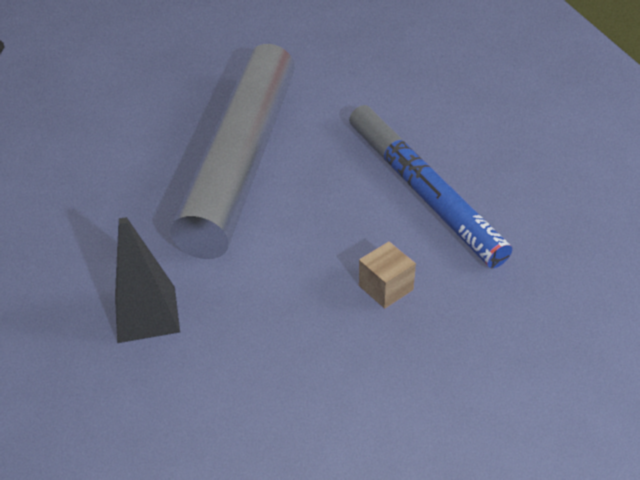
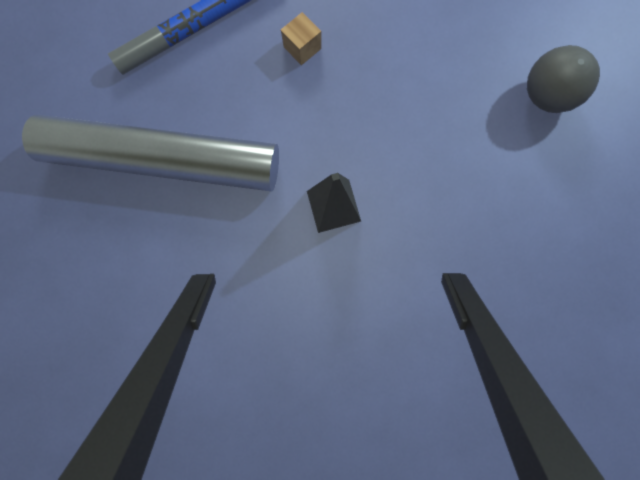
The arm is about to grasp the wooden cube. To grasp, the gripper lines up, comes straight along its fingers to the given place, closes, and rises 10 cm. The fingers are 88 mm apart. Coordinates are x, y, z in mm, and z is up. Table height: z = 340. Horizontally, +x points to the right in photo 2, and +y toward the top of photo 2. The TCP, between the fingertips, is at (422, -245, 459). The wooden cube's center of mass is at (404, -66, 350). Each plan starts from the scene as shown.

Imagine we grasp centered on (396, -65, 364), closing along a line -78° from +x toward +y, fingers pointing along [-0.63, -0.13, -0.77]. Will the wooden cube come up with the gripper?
No.

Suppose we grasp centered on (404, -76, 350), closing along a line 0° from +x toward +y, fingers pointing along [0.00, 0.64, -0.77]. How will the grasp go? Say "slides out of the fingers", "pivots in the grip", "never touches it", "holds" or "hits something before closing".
slides out of the fingers

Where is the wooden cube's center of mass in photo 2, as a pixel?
(301, 39)

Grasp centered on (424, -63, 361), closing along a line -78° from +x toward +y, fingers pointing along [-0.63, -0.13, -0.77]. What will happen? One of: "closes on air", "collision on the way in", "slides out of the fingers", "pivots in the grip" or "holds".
closes on air

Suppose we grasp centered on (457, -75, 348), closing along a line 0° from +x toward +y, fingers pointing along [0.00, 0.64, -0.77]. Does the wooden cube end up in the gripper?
No.

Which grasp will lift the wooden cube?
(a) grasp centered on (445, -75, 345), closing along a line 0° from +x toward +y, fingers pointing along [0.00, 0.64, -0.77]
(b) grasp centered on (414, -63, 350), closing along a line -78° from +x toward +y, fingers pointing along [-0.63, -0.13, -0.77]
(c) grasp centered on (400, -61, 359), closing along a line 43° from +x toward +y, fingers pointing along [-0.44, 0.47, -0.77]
(c)
